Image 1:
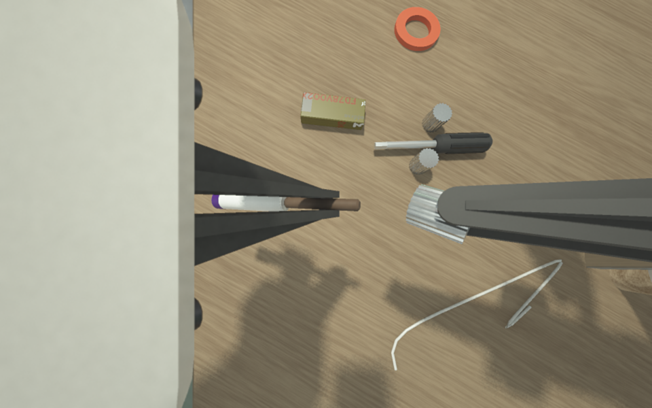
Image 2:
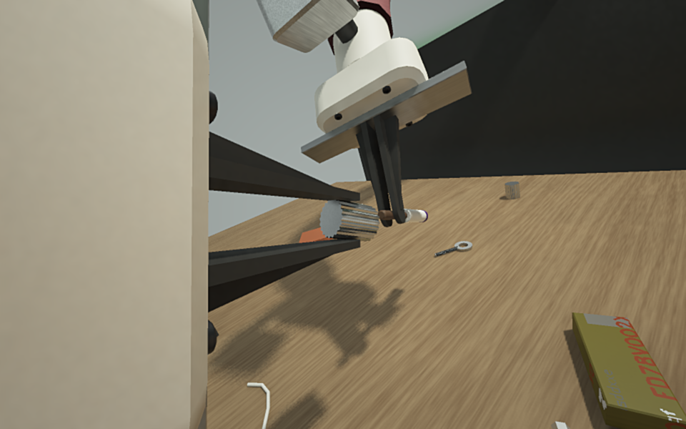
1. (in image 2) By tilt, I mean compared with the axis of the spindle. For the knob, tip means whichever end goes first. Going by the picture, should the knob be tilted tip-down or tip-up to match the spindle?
tip-up

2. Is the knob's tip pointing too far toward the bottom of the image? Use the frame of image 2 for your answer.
Yes

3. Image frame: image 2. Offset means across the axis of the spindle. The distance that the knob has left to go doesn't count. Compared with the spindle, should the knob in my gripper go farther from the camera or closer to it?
It should go farther from the camera.

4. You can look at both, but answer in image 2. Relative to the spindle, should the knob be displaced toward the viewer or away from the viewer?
Away from the viewer

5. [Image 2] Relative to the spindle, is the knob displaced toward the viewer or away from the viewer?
Toward the viewer

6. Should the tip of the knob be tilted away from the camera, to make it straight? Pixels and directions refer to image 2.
Yes

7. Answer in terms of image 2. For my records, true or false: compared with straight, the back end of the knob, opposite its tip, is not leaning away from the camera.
False

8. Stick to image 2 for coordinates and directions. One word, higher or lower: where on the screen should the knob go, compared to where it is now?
higher
